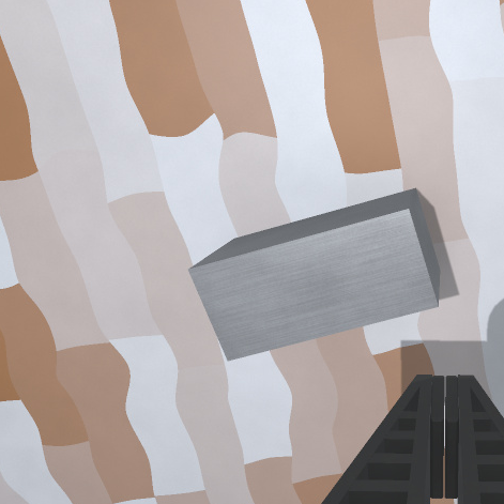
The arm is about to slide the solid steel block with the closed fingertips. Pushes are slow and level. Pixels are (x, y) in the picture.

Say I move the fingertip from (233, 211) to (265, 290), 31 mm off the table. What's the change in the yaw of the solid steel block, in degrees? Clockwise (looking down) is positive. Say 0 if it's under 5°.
-32
